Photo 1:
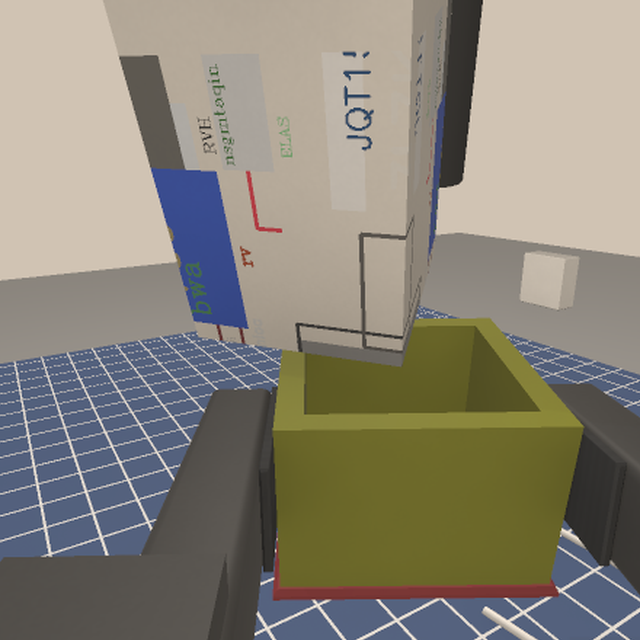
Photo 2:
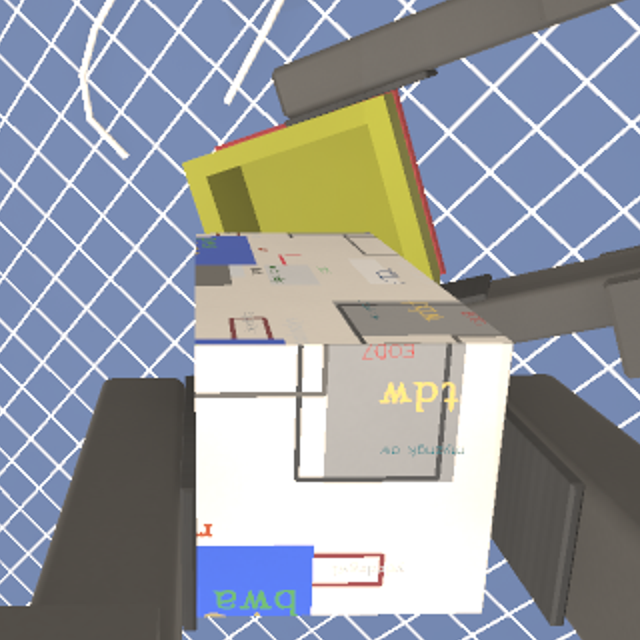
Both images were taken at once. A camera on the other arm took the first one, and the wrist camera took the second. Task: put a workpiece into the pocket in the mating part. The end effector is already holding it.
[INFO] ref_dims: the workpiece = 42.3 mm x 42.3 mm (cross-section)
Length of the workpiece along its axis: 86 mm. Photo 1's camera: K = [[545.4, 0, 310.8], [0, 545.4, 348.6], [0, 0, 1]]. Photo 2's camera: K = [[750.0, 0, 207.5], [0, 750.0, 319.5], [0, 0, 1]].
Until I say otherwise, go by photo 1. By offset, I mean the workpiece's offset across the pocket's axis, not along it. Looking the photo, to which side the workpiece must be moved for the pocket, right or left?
Right
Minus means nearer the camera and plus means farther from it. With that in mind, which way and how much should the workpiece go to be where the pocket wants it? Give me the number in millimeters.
-8 mm
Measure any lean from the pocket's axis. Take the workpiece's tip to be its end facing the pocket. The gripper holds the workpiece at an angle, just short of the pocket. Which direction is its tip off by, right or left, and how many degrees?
Right, 3 degrees
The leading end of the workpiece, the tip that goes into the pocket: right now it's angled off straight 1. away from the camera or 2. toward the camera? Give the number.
1
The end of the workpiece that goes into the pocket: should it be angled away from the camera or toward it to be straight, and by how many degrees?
Toward the camera, 17°
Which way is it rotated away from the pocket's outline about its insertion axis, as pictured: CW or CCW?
CW
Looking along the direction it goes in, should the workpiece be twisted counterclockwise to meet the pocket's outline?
Yes.
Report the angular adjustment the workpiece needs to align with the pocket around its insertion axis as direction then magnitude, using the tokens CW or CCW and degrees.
CCW 19
